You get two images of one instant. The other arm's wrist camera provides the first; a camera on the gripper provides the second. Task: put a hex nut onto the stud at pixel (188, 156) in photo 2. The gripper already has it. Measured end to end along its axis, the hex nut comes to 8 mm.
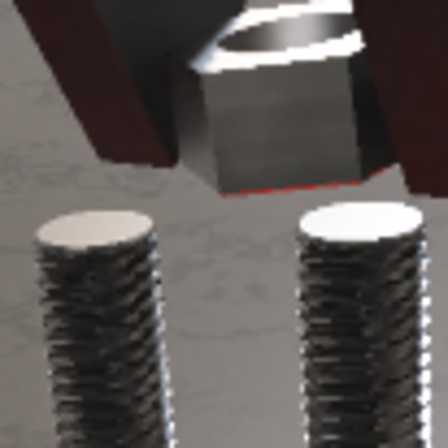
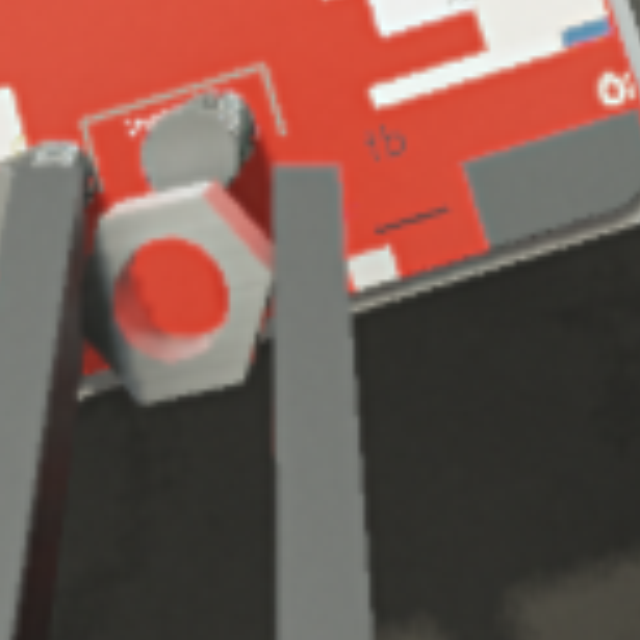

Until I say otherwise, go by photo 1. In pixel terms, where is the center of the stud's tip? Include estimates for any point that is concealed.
(360, 220)

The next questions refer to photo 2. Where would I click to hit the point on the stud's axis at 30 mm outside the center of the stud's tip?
(153, 188)

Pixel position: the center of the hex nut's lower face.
(187, 278)

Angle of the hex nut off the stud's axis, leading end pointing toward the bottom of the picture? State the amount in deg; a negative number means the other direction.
-3

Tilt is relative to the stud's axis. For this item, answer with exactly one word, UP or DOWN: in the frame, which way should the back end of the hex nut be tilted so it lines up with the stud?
UP

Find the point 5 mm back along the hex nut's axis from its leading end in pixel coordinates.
(177, 290)

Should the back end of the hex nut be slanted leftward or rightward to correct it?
It should be slanted rightward.

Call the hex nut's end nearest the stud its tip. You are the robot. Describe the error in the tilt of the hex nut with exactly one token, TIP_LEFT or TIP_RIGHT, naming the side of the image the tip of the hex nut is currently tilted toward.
TIP_RIGHT

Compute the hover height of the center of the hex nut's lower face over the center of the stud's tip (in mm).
8.2 mm

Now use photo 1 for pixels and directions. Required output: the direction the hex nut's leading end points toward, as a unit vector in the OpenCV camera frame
[0.20, 0.88, 0.43]

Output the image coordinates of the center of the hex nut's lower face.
(311, 153)

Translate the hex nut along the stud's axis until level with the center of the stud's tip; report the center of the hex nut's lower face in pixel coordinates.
(315, 265)

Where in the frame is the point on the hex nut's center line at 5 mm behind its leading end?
(301, 82)

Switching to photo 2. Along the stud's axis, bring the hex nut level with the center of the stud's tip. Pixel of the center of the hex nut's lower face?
(195, 264)

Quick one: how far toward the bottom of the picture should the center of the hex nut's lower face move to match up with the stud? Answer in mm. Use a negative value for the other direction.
-10.2
